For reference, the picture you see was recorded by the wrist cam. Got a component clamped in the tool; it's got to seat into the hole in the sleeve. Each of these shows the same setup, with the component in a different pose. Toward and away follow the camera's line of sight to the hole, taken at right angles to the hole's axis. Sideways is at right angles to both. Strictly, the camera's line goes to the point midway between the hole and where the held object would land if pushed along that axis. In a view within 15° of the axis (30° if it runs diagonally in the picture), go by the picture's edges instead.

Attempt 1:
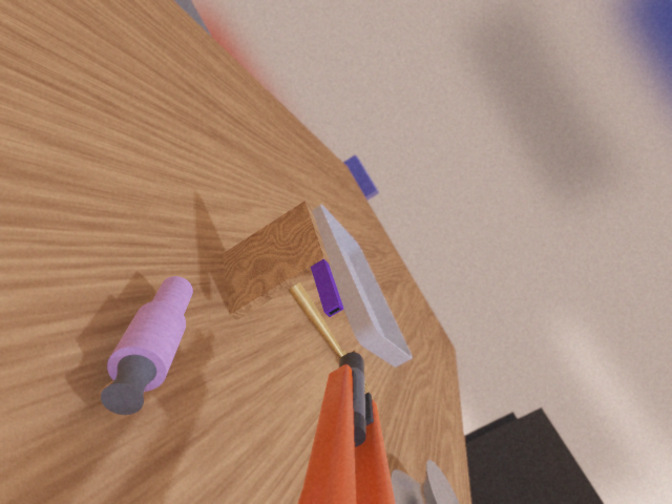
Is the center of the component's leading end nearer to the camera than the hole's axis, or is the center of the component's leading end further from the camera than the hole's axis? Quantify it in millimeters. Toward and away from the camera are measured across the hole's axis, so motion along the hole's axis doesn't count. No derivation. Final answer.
Further, 2.8 mm
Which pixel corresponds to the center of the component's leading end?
(351, 353)
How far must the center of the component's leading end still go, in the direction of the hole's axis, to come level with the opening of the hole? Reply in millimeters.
22.8 mm

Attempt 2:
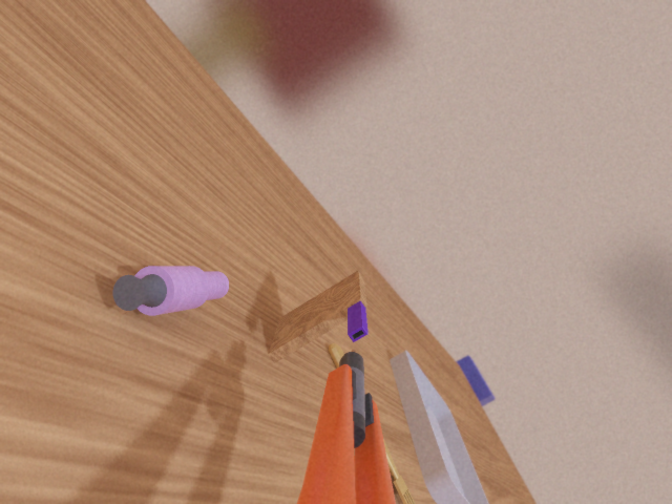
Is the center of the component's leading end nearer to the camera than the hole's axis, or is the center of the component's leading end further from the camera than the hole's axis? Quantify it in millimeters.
Further, 2.0 mm
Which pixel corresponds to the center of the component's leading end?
(351, 353)
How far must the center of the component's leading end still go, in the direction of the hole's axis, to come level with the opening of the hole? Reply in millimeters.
14.1 mm

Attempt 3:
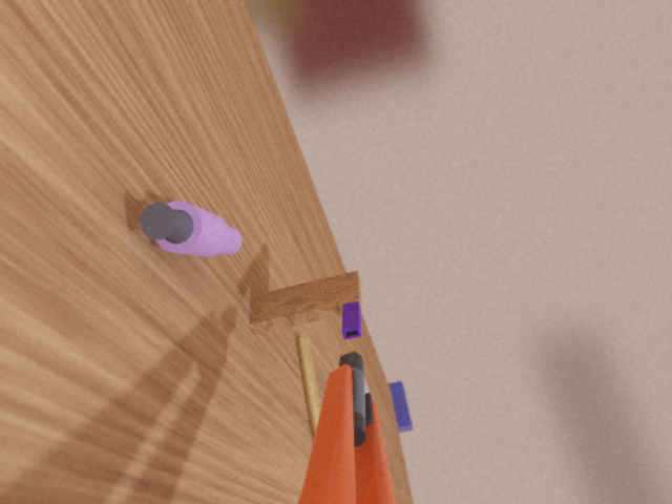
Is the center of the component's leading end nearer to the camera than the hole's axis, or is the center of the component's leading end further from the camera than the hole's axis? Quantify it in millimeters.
Further, 3.9 mm
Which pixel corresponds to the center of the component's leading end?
(351, 353)
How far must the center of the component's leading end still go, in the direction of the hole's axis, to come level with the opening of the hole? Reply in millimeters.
11.6 mm

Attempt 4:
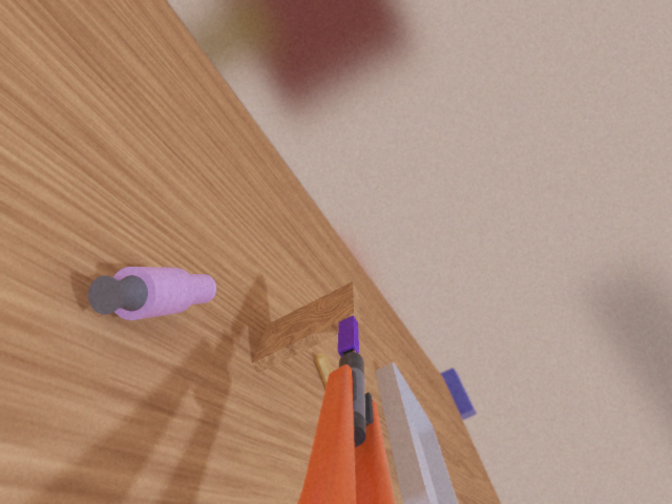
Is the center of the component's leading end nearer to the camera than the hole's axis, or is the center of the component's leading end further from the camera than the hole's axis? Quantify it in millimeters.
Nearer, 0.3 mm
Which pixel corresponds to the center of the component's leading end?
(351, 353)
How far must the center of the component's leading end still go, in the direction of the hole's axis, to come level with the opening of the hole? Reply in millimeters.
1.4 mm

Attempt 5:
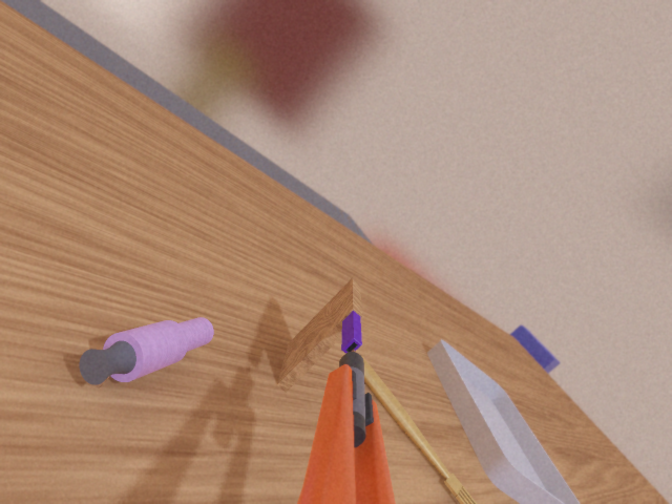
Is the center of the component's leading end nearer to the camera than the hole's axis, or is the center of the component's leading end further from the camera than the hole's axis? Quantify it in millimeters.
Further, 0.2 mm
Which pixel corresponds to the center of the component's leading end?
(351, 353)
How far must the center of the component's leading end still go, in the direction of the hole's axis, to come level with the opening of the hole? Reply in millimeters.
5.1 mm

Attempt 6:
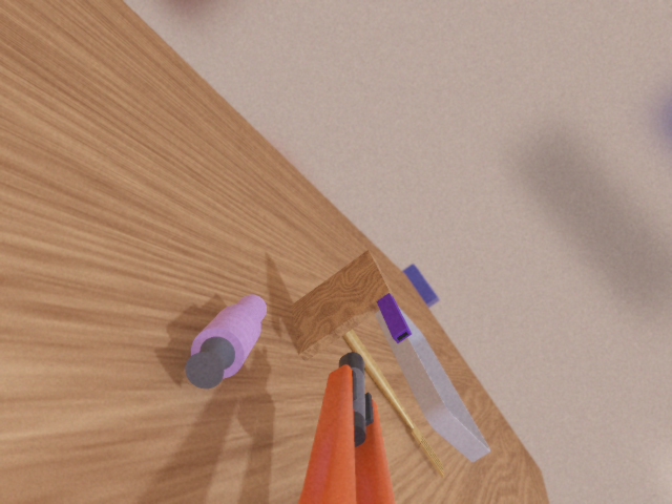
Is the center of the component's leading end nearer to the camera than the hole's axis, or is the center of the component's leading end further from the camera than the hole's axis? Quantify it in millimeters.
Nearer, 10.4 mm
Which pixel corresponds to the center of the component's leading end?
(351, 353)
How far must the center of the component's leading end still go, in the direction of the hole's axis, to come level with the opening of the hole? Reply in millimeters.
10.3 mm

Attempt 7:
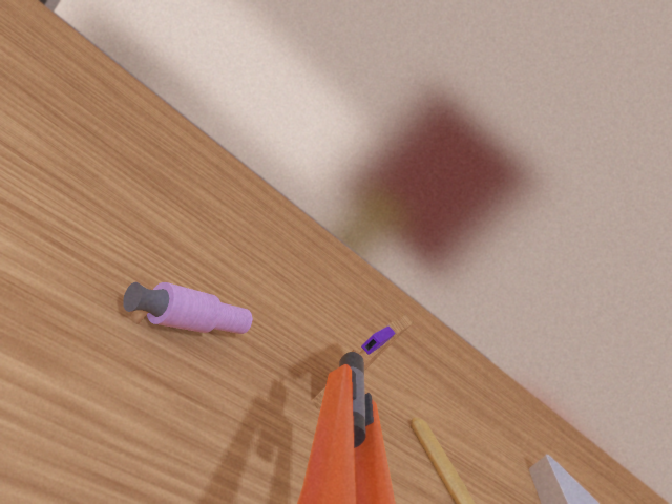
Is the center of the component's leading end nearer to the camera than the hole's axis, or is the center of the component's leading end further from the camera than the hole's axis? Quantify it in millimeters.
Further, 7.6 mm
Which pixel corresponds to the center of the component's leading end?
(351, 353)
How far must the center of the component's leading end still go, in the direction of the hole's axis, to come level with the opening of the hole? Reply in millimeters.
6.6 mm

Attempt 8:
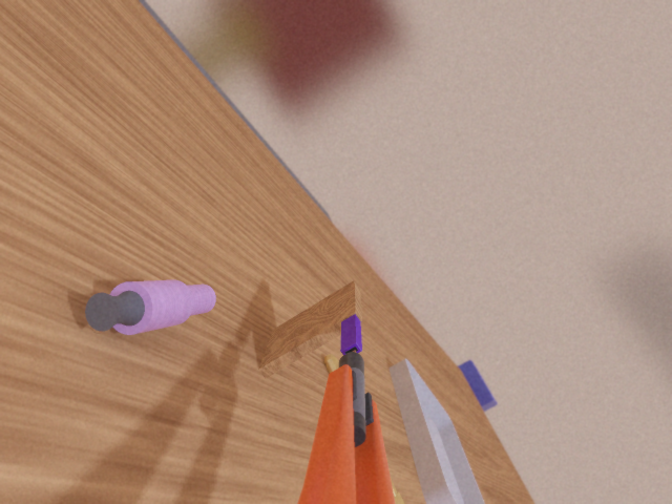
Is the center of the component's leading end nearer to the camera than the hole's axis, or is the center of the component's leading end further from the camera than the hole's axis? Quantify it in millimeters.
0.0 mm
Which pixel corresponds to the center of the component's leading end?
(351, 353)
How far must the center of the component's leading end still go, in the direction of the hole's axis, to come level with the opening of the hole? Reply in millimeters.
1.9 mm
